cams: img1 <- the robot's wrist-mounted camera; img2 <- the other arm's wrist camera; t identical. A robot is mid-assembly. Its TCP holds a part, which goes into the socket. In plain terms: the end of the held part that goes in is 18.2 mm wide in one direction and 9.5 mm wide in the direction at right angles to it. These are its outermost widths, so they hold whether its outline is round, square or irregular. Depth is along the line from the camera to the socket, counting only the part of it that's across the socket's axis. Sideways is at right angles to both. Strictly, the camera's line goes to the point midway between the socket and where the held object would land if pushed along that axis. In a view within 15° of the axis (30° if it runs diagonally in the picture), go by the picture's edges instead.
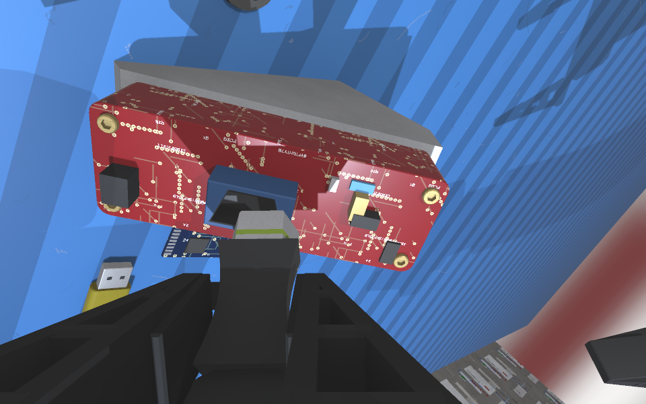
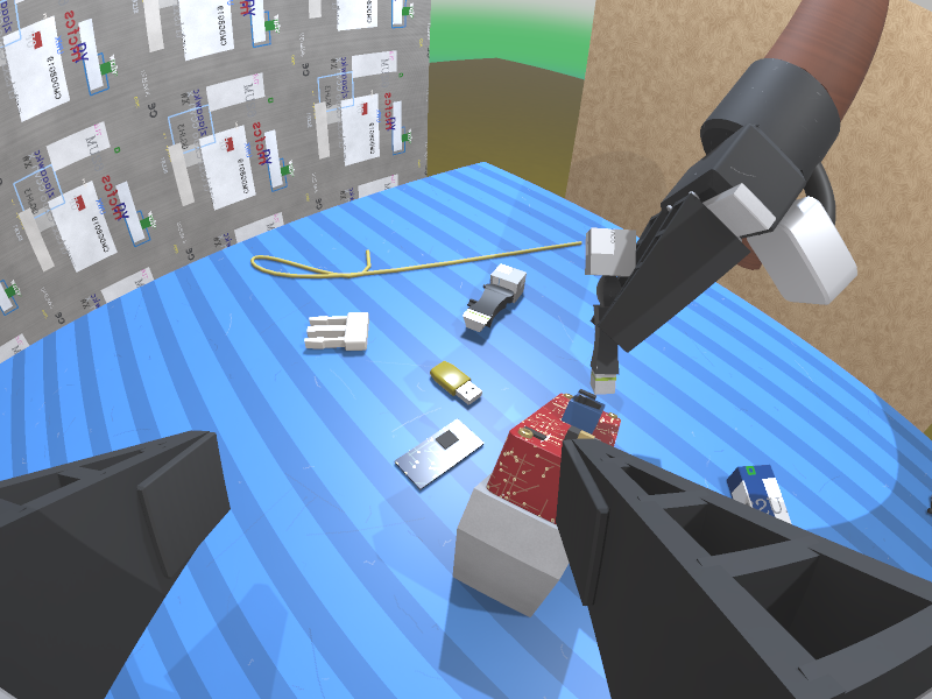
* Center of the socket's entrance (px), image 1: (248, 212)
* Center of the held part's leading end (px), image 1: (264, 221)
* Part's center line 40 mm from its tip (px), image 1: (246, 385)
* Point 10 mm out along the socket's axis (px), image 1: (242, 232)
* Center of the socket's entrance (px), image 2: (588, 402)
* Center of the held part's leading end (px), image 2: (602, 390)
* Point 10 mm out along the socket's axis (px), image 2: (597, 382)
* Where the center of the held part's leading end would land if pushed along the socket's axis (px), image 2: (595, 407)
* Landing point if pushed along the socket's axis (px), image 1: (268, 204)
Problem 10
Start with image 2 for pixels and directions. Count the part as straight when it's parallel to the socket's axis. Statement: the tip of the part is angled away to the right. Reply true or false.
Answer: true
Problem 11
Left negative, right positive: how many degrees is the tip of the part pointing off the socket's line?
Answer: 18°
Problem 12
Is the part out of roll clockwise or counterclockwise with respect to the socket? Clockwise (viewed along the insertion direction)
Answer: Counterclockwise
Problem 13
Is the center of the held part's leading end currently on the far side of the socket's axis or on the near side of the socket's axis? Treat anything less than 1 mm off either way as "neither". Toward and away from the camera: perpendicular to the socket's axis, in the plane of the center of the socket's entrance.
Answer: Near side
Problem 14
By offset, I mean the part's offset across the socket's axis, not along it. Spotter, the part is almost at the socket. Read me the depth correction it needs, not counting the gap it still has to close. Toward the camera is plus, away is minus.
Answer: -5.3 mm
